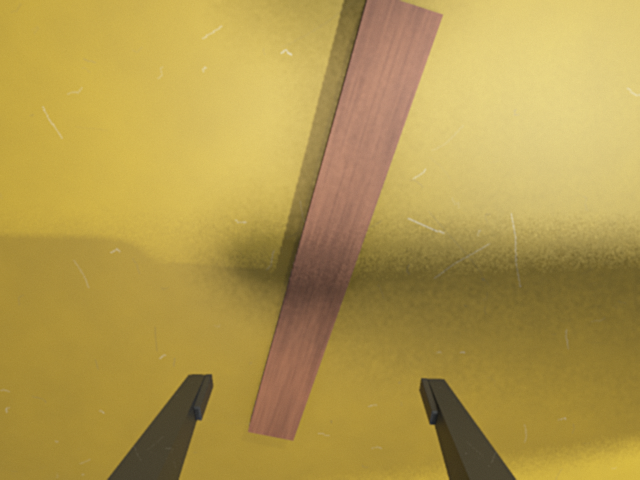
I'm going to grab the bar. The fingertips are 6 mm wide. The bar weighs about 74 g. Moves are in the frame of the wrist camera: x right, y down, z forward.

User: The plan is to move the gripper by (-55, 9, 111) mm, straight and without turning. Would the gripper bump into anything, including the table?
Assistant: Yes.

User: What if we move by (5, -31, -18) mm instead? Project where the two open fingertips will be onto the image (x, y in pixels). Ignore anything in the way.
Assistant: (212, 304) and (449, 308)

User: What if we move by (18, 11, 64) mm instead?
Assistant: (280, 356) and (422, 358)

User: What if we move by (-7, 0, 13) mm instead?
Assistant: (204, 367) and (393, 371)

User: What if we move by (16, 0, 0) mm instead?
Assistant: (256, 379) and (463, 383)

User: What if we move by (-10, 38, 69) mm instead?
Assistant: (230, 401) and (368, 403)

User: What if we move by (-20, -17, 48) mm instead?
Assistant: (201, 309) and (354, 312)

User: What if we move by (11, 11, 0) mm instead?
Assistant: (242, 410) and (449, 413)
